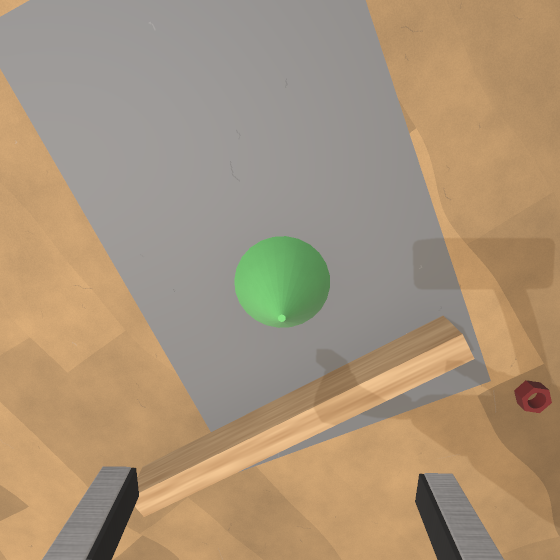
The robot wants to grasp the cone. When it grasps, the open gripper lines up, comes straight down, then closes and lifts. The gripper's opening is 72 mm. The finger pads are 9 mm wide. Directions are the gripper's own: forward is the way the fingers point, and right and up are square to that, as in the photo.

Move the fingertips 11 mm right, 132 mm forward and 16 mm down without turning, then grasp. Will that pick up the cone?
No

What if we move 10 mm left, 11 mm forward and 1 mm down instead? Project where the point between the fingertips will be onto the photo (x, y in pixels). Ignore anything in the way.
(241, 457)

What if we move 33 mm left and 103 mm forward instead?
(215, 324)
